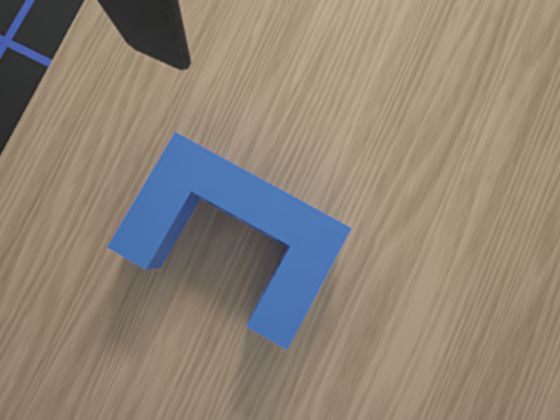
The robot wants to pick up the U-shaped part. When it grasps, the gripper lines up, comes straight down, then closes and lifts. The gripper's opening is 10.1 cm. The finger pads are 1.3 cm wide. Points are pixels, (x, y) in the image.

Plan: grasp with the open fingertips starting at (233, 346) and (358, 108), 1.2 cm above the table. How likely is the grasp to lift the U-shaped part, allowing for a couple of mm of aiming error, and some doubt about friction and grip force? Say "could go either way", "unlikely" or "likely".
could go either way
